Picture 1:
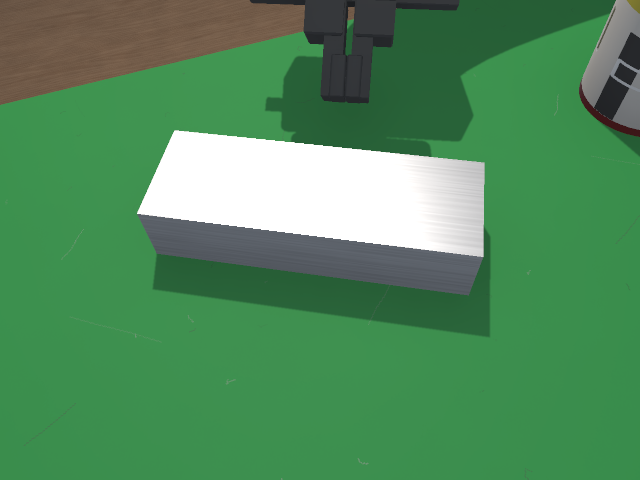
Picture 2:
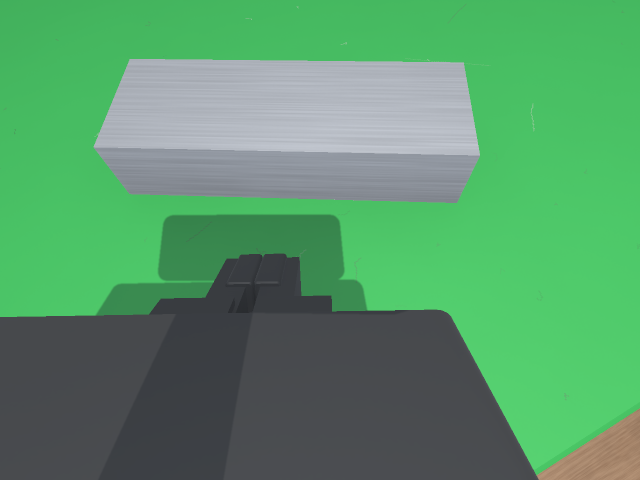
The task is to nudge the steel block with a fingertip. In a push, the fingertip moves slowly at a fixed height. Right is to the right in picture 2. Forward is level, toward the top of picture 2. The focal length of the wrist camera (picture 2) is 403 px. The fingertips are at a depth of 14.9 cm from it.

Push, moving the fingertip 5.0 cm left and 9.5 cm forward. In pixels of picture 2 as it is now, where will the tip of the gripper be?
(175, 98)

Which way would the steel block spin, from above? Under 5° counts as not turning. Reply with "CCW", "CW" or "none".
CW
